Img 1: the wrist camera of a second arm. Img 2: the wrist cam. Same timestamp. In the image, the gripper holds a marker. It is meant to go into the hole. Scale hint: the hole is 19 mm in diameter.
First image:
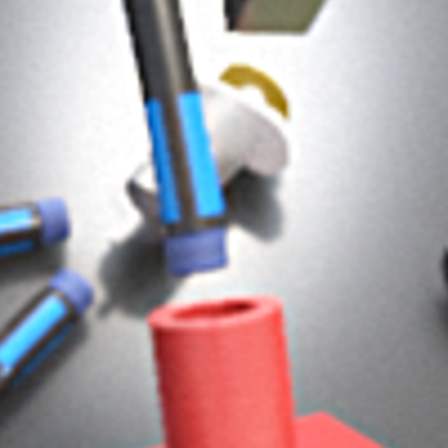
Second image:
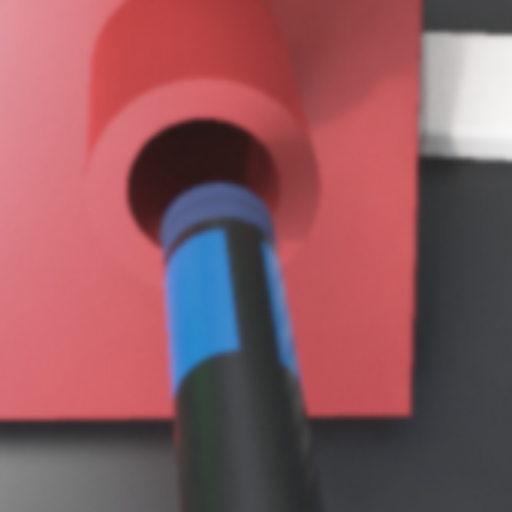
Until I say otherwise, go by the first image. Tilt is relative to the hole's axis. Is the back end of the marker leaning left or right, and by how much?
Left, 2°
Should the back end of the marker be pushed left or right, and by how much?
Right, 2°
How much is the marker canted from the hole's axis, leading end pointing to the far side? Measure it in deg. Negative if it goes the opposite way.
-5
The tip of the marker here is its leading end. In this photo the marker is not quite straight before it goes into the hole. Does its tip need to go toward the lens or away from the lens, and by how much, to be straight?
Away from the lens, 5°
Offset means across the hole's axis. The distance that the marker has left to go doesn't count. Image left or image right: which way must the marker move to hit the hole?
Image right
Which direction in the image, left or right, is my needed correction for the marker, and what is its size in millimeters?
Right, 2 mm
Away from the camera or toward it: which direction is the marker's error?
Away from the camera.
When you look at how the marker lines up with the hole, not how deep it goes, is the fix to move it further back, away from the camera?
No
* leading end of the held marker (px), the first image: [201, 273]
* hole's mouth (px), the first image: [214, 310]
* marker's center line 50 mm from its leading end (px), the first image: [159, 41]
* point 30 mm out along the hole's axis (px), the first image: [196, 171]
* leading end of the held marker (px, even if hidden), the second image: [217, 230]
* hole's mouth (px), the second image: [202, 189]
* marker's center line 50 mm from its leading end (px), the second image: [247, 479]
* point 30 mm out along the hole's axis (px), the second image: [214, 292]
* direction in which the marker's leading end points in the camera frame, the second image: [0.04, -0.41, 0.91]
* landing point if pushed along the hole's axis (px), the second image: [214, 204]
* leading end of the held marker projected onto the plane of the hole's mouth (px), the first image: [206, 310]
